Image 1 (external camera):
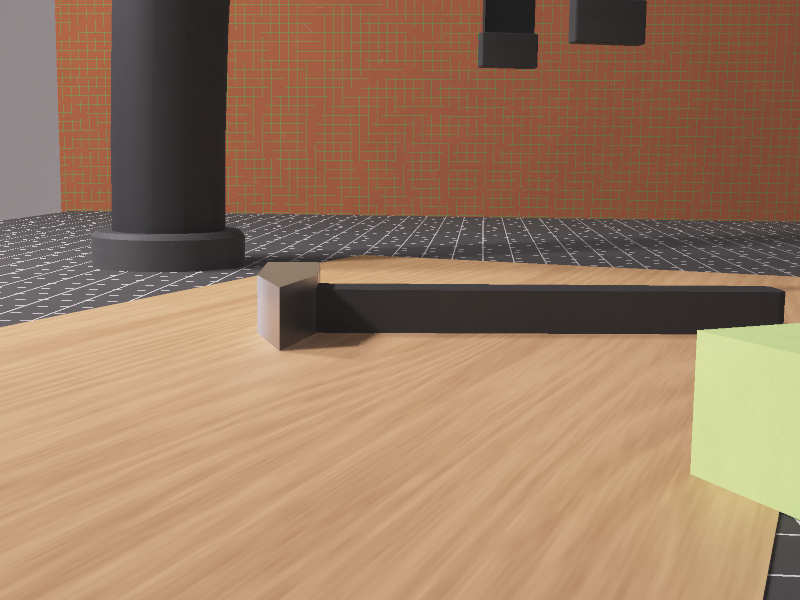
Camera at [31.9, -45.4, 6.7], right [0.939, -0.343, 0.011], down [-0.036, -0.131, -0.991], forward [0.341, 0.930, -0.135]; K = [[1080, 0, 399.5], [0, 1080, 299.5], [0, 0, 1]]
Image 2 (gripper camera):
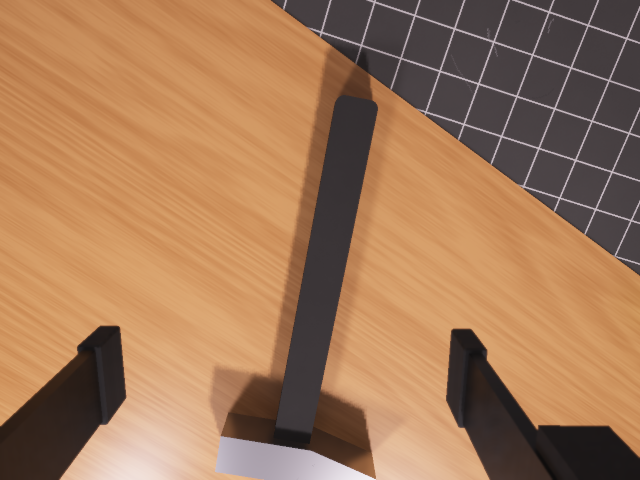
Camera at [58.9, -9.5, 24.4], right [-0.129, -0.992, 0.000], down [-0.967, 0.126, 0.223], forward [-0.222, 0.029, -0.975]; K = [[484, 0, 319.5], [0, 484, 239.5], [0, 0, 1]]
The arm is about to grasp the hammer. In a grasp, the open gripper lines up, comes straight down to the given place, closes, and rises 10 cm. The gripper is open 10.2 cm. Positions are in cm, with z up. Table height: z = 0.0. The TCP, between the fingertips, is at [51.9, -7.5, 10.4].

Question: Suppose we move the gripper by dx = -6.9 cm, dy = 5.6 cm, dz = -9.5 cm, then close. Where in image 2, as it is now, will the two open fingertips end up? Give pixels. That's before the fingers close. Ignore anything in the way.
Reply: [120, 408] and [308, 409]

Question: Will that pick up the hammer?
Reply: No.

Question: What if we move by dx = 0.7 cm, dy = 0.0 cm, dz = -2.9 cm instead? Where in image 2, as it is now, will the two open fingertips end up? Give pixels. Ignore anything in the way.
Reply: [151, 308] and [426, 310]

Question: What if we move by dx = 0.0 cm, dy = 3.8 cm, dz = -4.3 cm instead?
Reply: [72, 323] and [325, 326]

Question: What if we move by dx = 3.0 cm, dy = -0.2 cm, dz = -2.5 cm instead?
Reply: [137, 250] and [428, 252]

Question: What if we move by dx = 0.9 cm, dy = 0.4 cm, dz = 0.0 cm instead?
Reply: [104, 338] and [432, 341]

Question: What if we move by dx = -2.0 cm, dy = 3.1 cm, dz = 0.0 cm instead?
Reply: [43, 429] and [356, 431]

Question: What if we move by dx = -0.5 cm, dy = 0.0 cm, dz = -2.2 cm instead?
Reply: [151, 346] and [433, 348]
